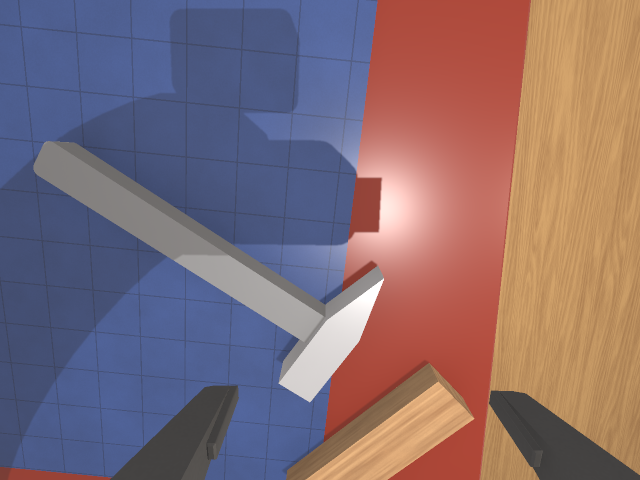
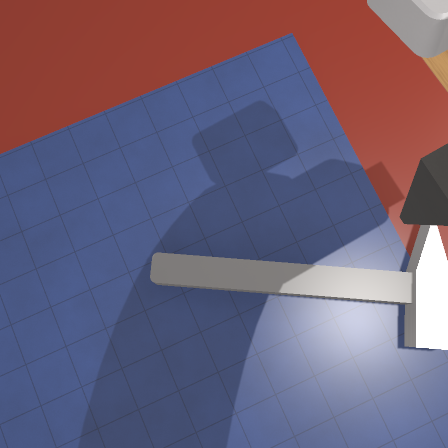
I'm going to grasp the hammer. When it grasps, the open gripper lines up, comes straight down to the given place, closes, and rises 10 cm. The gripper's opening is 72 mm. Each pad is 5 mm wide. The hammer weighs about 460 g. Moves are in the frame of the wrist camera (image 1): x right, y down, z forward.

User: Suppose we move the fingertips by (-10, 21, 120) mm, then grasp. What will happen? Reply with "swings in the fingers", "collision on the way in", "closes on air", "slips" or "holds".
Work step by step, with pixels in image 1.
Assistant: Open fingertips: (268, 341) and (381, 343)
Their height above the table: 30 mm
Way in: clear.
Between the pads: nothing. They close 4 mm short of it.
Answer: closes on air
